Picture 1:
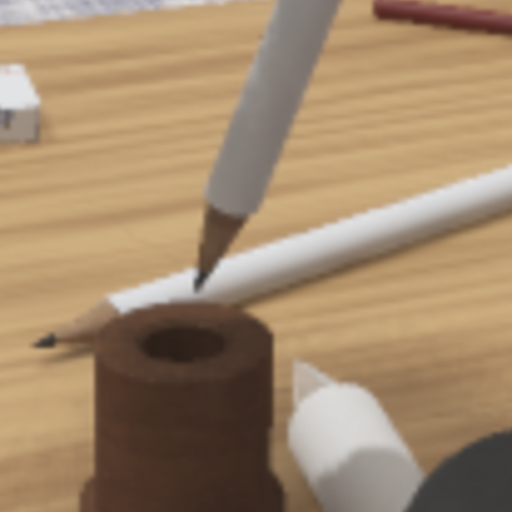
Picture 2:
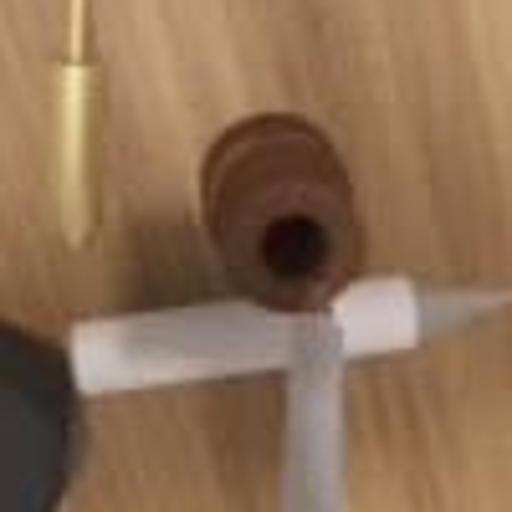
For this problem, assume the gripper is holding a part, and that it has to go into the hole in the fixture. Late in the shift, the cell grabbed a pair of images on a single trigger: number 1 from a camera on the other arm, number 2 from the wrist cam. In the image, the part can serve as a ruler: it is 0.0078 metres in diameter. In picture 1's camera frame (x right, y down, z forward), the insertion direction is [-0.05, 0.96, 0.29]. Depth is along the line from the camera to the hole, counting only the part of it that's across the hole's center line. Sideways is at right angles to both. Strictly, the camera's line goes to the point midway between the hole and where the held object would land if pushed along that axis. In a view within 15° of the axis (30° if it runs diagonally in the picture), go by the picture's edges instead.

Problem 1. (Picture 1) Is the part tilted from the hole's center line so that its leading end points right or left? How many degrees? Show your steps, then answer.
Leading end at [196, 290]
30 mm back along its center line: [269, 103]
If it were straight, that would be at [199, 81]
The difference has a component of 69.9 px right
At about 7.72 px/mm, that's 69.9 / 7.72 = 9.1 mm
Its tail end leans asin(9.1 / 30) = 18° that way, so its leading end points left
=> left, 18 deg
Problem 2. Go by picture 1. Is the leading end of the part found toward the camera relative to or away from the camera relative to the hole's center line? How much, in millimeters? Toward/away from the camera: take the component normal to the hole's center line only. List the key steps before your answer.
Picture 1: leading end at [196, 290], hole at [184, 339]
Picture 2: leading end at [319, 272], hole at [294, 250]
Let g be the gap along the axis, d the offset away from picture 1's camera, and s the offset to the right in picture 1
s ≈ 1.5 mm
In picture 1 it looks 6.4 mm out along the axis: 0.89 g + 0.45 d = 6.4
In picture 2 it looks 2.5 mm across the axis (right is positive): 0.91 d - 0.42 s = 2.5
Solving: g = 5.5 mm, d = 3.4 mm
=> away, 3.4 mm
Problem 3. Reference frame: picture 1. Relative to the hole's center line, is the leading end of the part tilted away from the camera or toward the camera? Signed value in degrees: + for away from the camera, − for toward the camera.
7
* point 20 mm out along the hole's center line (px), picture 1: [186, 200]
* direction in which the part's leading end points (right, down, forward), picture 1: [-0.36, 0.86, 0.35]
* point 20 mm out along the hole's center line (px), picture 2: [311, 297]
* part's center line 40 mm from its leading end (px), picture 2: [311, 454]
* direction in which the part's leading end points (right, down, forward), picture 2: [0.16, -0.65, 0.74]
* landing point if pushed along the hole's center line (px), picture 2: [314, 259]
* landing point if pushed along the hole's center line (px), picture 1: [196, 327]
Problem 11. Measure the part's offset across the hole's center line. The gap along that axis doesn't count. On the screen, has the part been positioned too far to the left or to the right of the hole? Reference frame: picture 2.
It has been positioned too far to the right.
